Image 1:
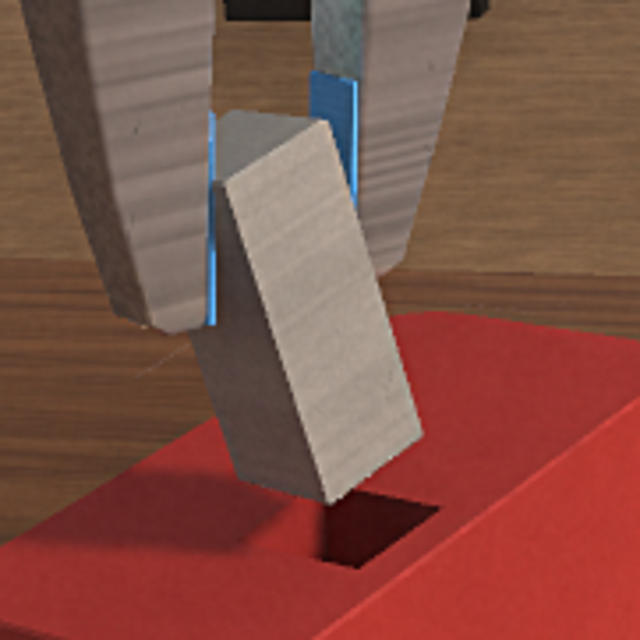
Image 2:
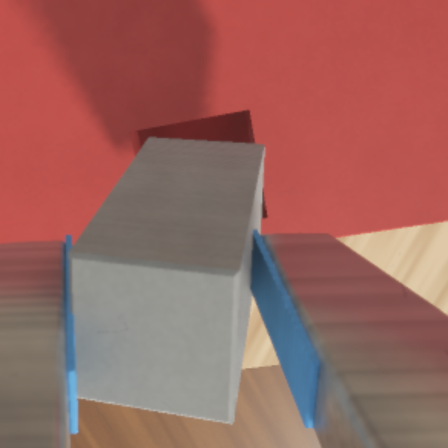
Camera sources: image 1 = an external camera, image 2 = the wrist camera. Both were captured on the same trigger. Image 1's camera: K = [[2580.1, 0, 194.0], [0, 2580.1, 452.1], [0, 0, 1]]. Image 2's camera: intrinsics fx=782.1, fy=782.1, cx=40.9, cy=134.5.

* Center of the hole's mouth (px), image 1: (339, 524)
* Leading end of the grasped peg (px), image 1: (331, 460)
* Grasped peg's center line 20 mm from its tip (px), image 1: (282, 308)
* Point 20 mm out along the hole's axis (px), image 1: (322, 365)
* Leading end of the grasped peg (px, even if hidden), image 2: (204, 193)
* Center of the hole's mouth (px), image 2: (199, 175)
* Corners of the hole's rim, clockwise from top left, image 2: (129, 131), (249, 109), (267, 217), (152, 236)
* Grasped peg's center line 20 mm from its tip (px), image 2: (182, 251)
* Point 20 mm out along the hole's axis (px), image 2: (207, 237)
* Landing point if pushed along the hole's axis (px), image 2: (201, 171)
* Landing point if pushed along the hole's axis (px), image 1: (337, 522)
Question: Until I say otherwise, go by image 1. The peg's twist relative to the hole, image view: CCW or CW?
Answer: CW
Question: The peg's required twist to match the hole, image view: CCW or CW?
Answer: CCW
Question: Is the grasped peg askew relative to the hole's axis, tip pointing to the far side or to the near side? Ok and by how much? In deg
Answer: 4° to the far side
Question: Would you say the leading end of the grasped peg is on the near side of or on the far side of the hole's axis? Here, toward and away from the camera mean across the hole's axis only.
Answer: Far side
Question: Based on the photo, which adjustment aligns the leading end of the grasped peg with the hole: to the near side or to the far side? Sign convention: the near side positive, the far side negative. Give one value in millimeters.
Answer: +1
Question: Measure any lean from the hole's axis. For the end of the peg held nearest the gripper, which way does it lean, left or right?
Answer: left
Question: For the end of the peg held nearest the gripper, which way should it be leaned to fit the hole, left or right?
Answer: right
